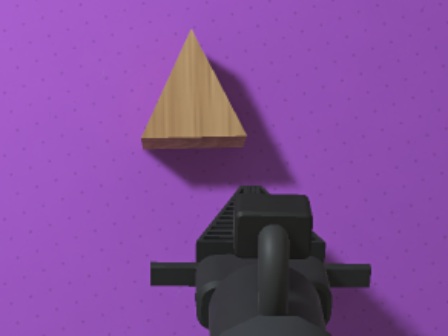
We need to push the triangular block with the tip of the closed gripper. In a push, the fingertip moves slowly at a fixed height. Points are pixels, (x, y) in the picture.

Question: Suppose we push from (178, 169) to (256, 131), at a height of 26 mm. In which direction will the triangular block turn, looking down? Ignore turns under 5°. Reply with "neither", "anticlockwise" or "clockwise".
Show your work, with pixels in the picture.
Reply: In the picture, it goes mostly right.
The center of mass is at (192, 107).
The push's line passes below the center of mass.
Pushing right, below the center of mass, turns it counterclockwise.
Answer: anticlockwise
